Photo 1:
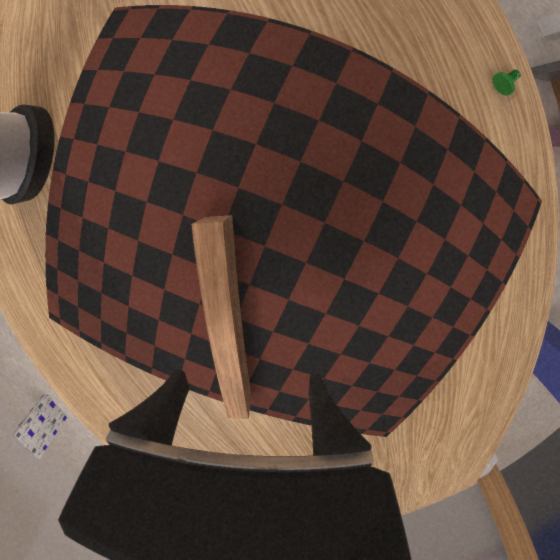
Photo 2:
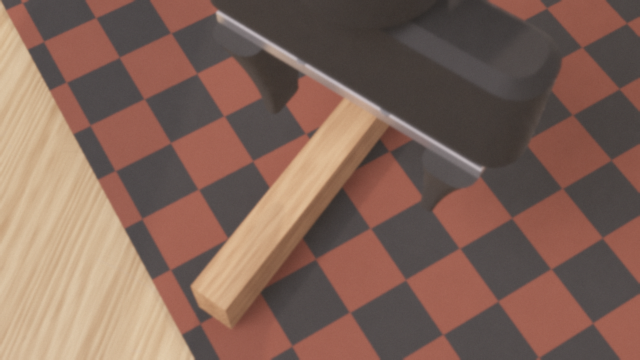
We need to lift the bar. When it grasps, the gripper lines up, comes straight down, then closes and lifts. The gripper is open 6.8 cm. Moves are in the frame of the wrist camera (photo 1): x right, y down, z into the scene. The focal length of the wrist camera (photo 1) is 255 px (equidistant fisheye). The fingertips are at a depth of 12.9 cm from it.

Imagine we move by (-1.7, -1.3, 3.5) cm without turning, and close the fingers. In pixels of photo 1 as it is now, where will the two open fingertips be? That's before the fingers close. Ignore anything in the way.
(180, 341) and (277, 345)

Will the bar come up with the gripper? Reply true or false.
true
